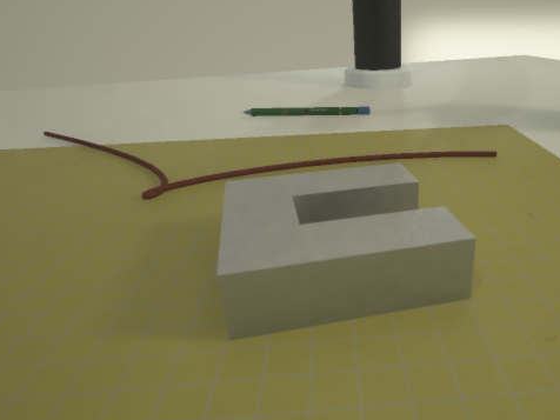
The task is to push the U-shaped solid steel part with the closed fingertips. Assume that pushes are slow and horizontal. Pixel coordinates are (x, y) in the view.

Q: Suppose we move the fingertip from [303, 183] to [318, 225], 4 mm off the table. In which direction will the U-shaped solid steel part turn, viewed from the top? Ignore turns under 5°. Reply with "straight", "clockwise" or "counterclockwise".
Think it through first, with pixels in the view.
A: In the view, it goes mostly down.
The center of mass is at [323, 233]. Projected to the push's height, it's at [324, 250].
The push's line passes through the center of mass.
Pushing down, through the center of mass, slides it with almost no turn.
Answer: straight
